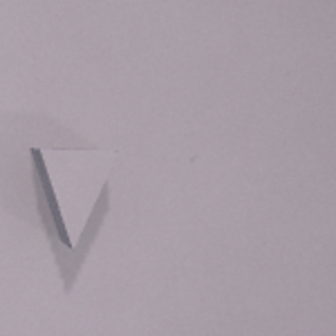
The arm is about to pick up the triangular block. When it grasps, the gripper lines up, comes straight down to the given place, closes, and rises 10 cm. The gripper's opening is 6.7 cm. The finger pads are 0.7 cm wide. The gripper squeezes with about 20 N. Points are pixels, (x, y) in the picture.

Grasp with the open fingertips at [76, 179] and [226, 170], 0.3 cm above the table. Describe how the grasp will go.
A finger hits the triangular block on the way in.
